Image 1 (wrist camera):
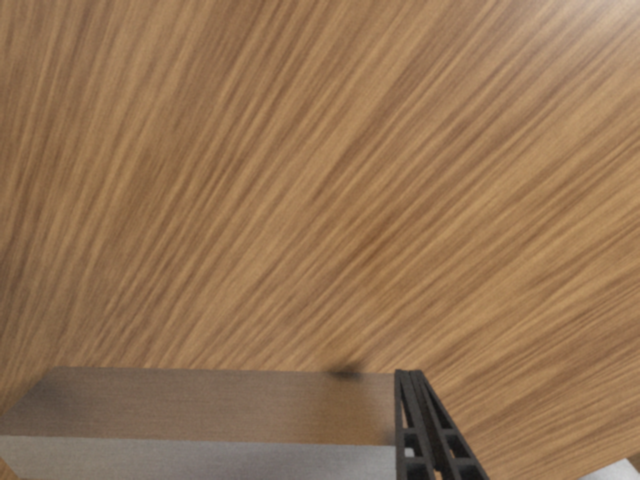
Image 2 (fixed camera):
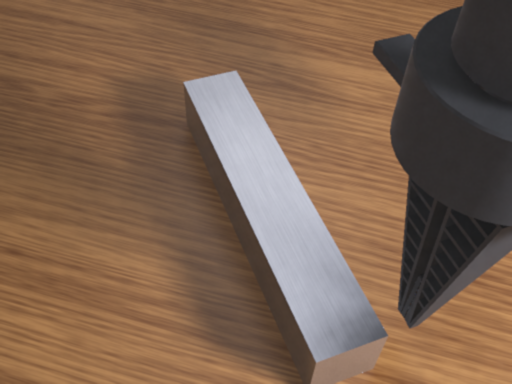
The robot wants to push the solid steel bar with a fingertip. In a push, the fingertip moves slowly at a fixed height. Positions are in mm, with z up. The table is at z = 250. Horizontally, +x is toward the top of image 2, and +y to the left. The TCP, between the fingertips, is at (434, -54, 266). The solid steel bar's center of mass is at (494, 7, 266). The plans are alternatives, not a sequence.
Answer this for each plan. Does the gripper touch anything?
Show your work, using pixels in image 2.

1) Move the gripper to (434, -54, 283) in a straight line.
Path of the gripper's tip: (407, 317) to (417, 297)
Height above the table: 16 mm to 33 mm
Nothing is in the way.
Answer: No.

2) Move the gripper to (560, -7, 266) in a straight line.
Path of the gripper's tip: (407, 317) to (289, 117)
Height above the table: 16 mm to 16 mm
Nothing is in the way.
Answer: No.
